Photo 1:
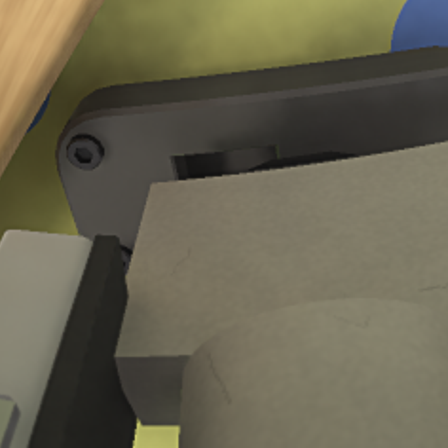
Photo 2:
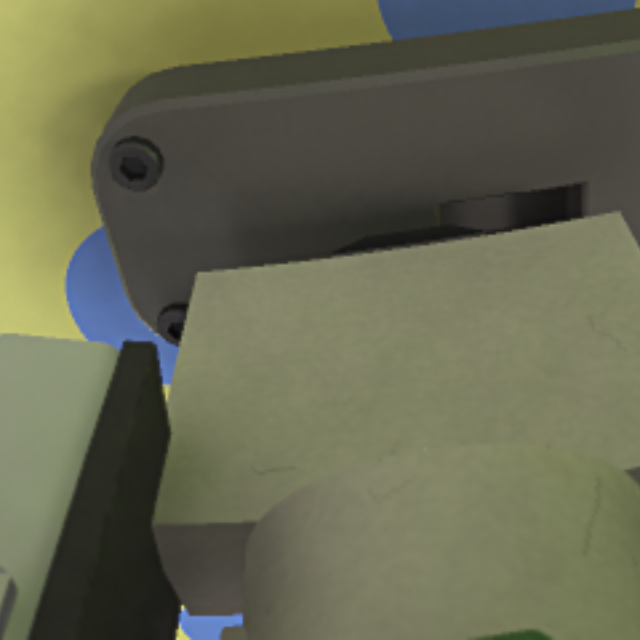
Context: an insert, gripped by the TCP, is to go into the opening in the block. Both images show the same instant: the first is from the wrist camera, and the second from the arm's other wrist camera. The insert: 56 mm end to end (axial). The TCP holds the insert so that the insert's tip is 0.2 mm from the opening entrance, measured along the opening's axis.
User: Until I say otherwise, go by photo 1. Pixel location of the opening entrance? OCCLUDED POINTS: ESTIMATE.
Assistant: [228, 179]

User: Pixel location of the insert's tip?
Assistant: [303, 170]

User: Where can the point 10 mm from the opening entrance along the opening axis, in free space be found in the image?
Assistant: [225, 225]

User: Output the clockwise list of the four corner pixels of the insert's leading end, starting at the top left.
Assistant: [271, 159], [330, 151], [334, 181], [276, 189]

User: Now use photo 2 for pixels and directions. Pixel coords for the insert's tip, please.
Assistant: [410, 251]

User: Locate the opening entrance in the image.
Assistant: [514, 234]

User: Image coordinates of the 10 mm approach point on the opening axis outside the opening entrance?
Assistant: [534, 298]

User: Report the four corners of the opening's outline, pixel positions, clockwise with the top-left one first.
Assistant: [440, 206], [583, 185], [583, 258], [446, 279]

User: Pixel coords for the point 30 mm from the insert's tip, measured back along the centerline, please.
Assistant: [442, 499]

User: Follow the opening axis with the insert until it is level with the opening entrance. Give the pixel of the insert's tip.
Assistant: [409, 250]

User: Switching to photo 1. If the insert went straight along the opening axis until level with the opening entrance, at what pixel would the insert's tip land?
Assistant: [303, 170]

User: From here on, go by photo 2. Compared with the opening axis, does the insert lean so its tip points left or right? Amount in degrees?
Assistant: 0°

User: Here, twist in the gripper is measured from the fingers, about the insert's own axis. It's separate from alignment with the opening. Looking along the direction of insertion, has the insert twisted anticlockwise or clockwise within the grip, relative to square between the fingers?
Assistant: anticlockwise

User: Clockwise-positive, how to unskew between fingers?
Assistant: +9°

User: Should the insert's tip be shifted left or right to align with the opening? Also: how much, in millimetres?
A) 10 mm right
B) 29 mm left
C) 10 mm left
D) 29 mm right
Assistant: A

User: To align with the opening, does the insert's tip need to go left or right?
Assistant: Right

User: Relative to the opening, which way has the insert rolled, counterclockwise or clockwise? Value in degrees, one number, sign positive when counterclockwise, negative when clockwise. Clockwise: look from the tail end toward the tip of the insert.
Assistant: 1
